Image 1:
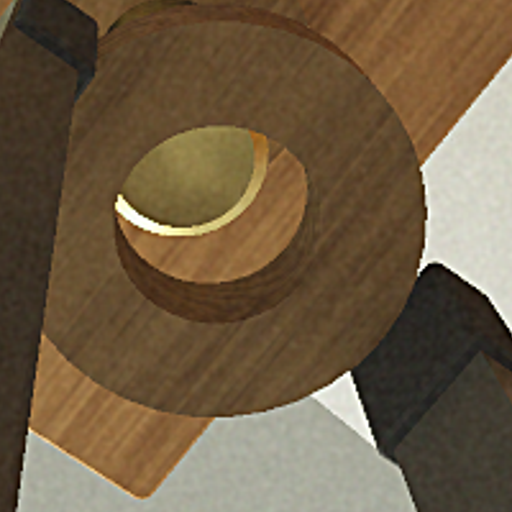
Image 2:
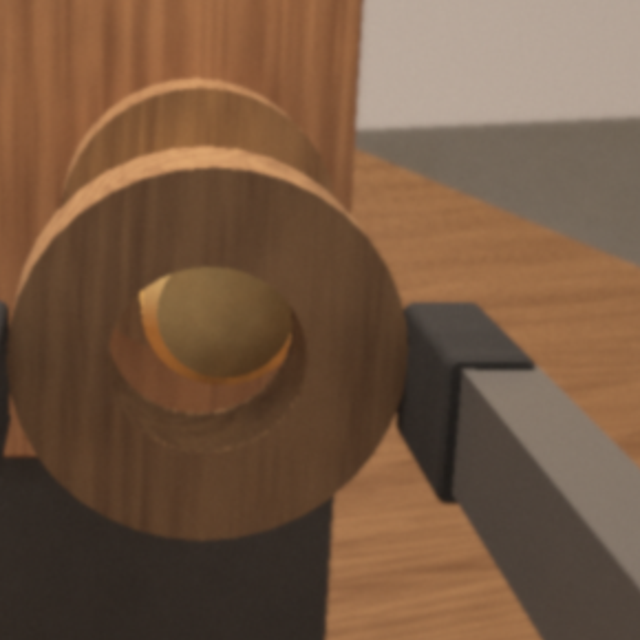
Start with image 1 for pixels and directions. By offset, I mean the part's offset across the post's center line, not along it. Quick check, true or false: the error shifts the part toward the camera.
False
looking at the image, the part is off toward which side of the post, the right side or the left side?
the right side
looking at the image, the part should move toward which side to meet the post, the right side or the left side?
the left side
